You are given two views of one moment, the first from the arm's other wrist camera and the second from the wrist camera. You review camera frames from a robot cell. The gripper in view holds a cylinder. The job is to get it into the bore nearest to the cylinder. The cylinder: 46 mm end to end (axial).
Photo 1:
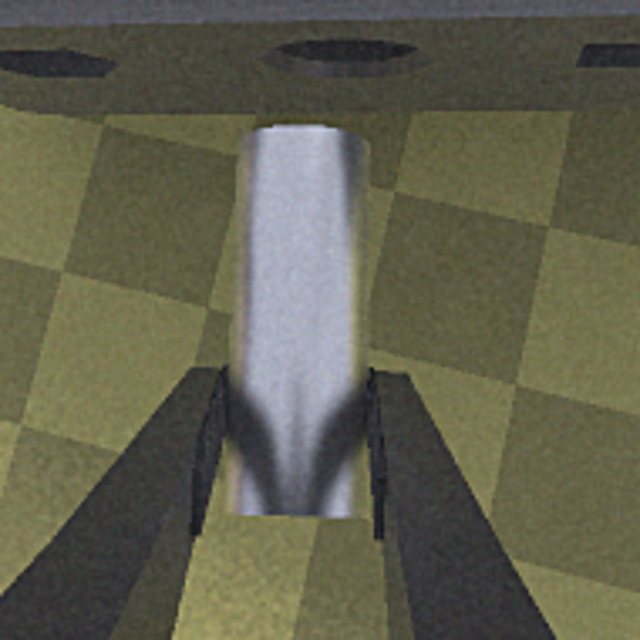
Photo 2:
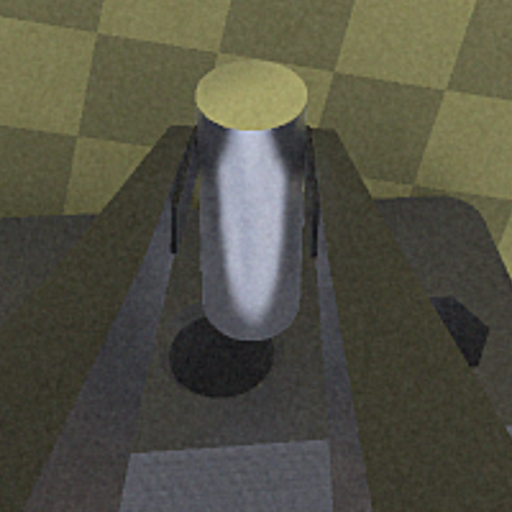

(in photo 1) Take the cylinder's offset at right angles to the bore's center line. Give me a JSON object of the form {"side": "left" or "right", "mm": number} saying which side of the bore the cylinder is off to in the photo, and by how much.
{"side": "left", "mm": 6}
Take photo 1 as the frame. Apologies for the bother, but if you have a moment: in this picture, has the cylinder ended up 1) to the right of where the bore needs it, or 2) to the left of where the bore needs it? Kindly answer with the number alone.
2
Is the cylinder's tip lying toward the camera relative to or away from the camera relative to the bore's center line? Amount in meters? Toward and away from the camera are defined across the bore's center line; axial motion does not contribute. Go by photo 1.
0.000 m
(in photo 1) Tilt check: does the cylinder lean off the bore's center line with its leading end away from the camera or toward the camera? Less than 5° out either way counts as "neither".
Away
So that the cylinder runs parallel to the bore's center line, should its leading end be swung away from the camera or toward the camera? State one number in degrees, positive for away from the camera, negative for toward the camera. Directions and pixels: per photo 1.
-7
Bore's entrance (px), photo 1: [346, 60]
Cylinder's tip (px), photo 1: [303, 144]
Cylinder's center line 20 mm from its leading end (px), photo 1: [299, 297]
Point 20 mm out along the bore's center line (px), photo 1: [345, 209]
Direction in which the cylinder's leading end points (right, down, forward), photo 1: [0.02, -0.95, 0.31]
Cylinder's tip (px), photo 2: [251, 298]
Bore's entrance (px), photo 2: [221, 345]
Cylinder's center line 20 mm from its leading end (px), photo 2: [251, 215]
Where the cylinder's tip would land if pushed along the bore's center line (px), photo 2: [251, 347]
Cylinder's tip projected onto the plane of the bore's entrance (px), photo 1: [304, 58]
